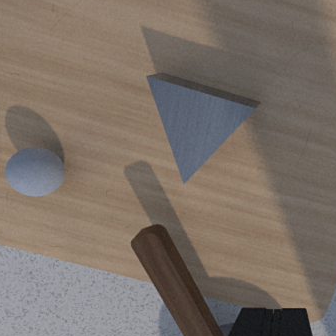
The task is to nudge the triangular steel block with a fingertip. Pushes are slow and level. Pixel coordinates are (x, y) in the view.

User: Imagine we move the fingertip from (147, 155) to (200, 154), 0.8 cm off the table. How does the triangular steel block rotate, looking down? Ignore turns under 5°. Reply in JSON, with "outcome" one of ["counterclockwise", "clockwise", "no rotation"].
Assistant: {"outcome": "counterclockwise"}
